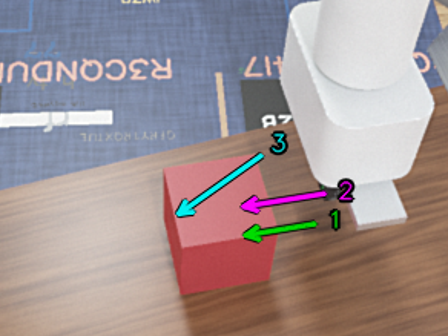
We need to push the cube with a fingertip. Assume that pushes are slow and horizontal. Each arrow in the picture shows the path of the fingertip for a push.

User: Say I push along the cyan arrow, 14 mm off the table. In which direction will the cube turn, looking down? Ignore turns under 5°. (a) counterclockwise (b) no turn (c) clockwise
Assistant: a
